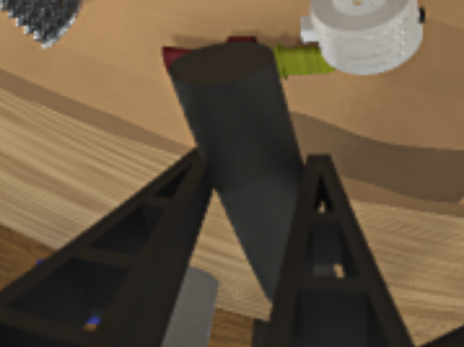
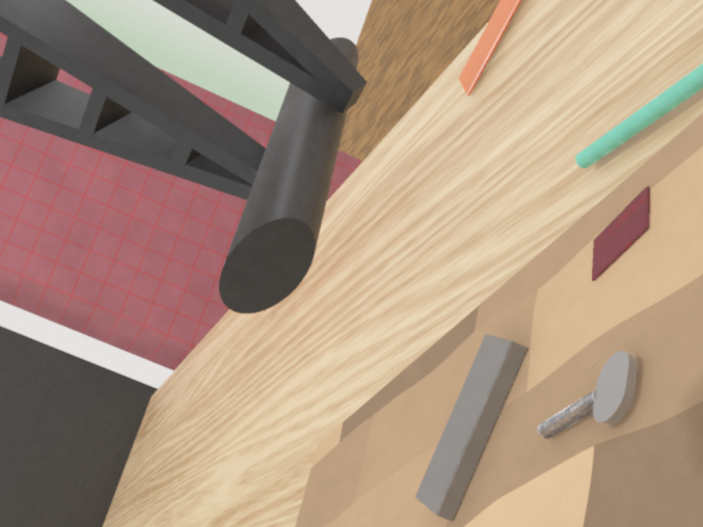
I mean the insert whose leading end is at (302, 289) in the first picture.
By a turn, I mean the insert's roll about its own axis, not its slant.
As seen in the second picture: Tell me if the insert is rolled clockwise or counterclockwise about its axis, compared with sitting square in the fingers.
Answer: clockwise
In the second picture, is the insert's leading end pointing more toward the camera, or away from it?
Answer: toward
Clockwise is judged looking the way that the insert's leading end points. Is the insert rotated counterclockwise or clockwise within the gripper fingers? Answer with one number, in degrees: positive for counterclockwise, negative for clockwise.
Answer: 13
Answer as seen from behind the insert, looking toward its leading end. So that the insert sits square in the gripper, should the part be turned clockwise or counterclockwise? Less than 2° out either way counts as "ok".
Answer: clockwise
